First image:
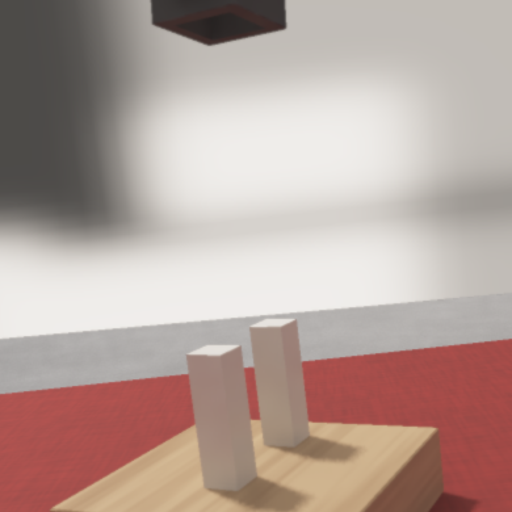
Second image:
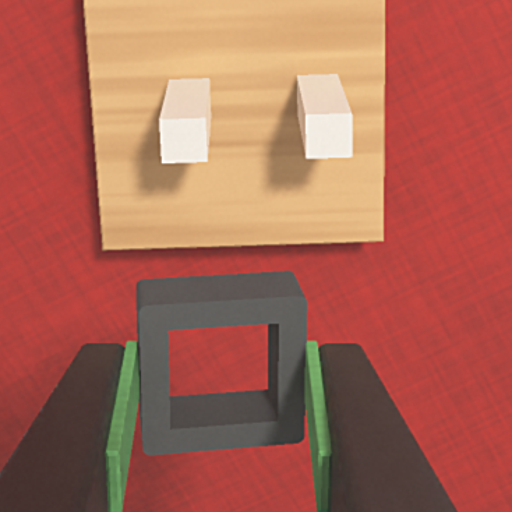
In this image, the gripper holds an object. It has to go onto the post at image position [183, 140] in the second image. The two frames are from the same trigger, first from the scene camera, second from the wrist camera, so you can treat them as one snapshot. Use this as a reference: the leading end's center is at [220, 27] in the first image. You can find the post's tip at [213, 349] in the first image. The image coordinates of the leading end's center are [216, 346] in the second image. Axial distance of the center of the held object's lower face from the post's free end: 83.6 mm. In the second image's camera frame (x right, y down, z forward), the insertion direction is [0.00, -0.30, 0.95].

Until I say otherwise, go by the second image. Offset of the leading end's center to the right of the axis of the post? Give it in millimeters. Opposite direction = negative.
10
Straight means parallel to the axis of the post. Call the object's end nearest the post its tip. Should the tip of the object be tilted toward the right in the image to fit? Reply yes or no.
yes
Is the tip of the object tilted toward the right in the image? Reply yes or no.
no
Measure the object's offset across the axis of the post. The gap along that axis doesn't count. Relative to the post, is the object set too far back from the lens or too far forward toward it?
Too far back from the lens, 8 mm.
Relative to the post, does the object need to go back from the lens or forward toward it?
Forward toward the lens, 8 mm.
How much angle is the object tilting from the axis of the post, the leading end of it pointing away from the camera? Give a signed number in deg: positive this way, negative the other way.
1
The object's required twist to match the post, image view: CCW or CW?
CCW
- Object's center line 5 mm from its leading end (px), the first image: [219, 7]
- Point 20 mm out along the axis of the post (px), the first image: [204, 276]
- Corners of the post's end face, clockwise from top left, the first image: [185, 354], [207, 345], [241, 345], [220, 354]
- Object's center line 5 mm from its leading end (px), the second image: [220, 361]
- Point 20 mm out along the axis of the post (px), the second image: [179, 168]
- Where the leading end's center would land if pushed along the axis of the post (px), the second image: [223, 175]
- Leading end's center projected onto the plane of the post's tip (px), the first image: [258, 341]
